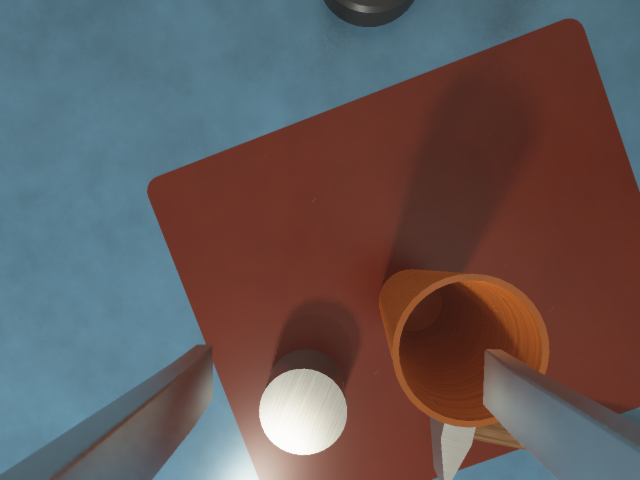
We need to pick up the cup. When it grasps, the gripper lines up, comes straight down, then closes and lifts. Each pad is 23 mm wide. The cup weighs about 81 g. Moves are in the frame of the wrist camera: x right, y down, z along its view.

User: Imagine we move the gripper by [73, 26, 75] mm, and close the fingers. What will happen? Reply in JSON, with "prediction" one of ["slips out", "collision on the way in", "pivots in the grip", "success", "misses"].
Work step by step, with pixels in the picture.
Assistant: Open fingertips: [364, 361] and [533, 364]
Their height above the table: 73 mm
Way in: clear.
The fingers overlap it by 37 mm from their tips.
Width at the pads: 71 mm
Once gripped, the pads press on it about 20° from head-on.
Weight: about 81 g
Center of mass: [432, 319], 25 mm horizontally from the middle of where it's gripped
The pads can hold that.
Answer: {"prediction": "success"}
